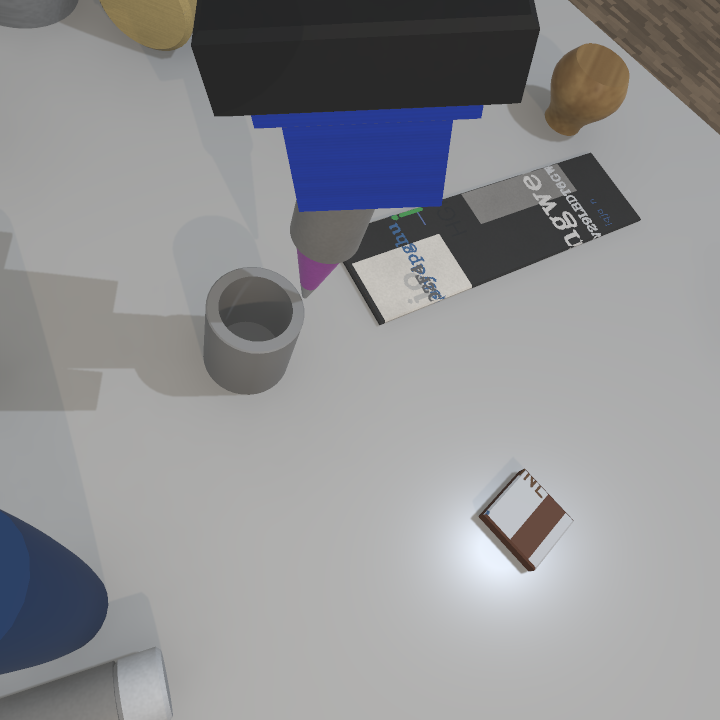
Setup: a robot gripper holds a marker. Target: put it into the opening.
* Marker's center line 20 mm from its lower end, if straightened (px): (319, 254)
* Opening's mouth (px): (256, 308)
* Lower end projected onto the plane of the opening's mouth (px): (304, 297)
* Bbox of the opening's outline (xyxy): [218, 276, 292, 341]
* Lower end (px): (304, 295)
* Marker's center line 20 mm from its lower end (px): (318, 253)
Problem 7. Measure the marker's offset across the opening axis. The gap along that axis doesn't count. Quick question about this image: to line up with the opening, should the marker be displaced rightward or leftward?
It should be displaced leftward.
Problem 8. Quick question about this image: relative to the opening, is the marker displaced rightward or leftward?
It's displaced rightward.
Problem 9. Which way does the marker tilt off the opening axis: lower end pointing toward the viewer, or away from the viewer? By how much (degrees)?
0°
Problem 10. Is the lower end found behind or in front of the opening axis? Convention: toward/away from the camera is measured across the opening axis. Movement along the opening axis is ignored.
Behind
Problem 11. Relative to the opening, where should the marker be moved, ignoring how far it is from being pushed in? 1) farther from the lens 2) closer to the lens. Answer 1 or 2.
2
